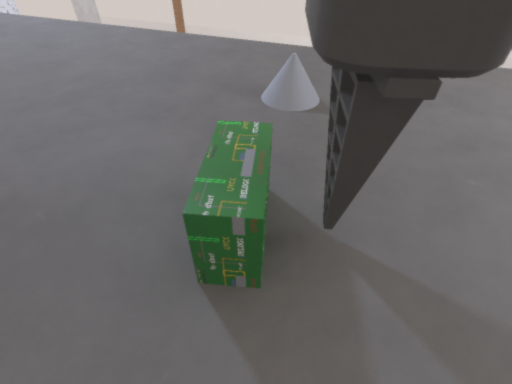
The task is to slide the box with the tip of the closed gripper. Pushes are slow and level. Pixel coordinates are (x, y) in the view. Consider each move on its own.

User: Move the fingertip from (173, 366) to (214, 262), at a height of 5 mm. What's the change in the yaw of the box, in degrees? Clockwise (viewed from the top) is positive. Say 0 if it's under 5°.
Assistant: 0

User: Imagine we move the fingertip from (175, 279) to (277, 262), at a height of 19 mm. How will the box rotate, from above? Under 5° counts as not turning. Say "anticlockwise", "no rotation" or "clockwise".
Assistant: anticlockwise

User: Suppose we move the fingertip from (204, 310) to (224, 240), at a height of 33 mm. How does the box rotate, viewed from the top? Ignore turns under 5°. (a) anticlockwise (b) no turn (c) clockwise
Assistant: b

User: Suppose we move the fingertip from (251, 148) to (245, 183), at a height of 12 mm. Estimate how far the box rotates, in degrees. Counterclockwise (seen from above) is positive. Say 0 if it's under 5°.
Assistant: 0
